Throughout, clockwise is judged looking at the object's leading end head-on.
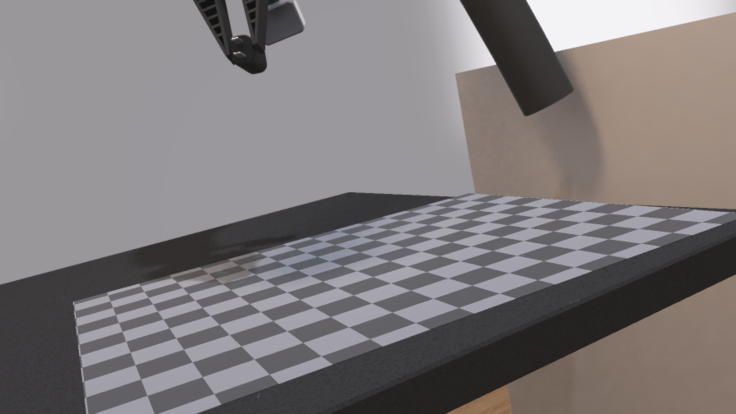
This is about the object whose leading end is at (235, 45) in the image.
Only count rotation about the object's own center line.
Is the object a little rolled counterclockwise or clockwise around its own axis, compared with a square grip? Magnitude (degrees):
9 deg clockwise
